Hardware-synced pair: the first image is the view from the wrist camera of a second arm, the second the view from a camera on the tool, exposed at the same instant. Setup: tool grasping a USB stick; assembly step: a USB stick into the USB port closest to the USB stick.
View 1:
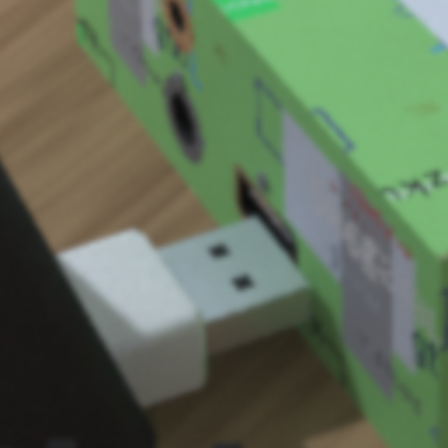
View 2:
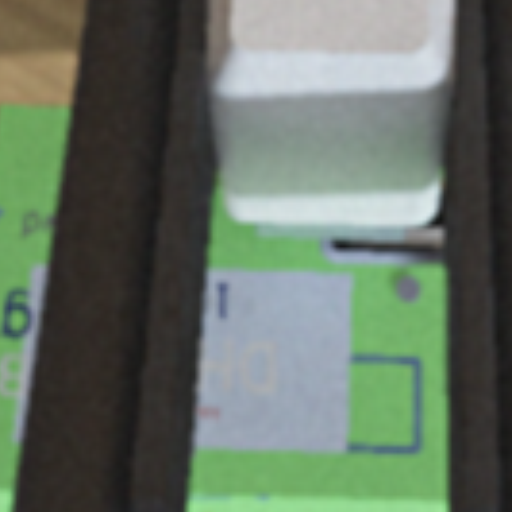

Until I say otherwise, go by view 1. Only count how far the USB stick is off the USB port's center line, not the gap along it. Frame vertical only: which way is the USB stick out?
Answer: Toward the bottom

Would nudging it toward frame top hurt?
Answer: No

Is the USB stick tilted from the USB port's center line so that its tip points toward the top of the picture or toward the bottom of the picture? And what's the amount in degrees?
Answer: 0.0°

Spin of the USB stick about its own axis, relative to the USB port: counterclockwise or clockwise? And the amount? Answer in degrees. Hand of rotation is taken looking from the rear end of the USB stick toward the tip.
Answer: 0.2° counterclockwise

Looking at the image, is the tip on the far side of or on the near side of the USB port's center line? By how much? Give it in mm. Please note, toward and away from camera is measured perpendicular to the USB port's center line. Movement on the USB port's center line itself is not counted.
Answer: 4 mm to the near side

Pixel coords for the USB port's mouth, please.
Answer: [266, 223]

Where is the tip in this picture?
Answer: [284, 266]

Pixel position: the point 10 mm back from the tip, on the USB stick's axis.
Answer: [191, 298]

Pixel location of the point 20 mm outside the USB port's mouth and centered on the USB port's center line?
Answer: [80, 285]

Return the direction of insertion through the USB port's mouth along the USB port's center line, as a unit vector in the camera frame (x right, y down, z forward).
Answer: [0.91, -0.27, 0.32]

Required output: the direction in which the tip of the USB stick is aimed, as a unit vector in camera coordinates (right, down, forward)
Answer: [0.91, -0.27, 0.32]

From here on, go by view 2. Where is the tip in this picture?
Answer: [331, 210]

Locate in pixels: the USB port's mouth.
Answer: [409, 221]

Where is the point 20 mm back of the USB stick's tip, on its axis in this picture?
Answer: [331, 129]

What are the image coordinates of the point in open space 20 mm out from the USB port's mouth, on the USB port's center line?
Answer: [417, 142]

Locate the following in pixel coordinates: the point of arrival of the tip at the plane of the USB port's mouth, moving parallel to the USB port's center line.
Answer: [331, 214]

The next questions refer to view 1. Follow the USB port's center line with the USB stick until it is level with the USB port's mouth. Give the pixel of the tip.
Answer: [295, 263]
